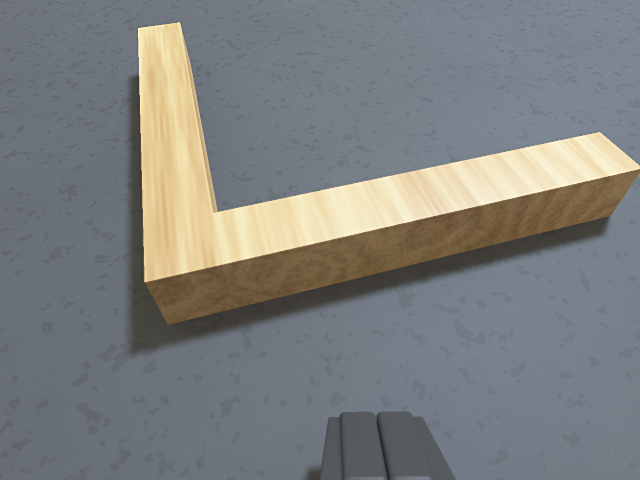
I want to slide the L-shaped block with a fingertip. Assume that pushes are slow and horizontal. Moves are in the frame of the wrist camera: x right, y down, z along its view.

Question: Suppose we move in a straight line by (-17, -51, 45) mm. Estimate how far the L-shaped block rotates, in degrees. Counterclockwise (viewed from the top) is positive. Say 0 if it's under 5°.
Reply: 0

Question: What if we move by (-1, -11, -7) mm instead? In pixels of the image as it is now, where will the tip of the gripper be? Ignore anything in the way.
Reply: (375, 402)

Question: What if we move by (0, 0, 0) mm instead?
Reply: (376, 438)

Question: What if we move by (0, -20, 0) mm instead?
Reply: (375, 348)
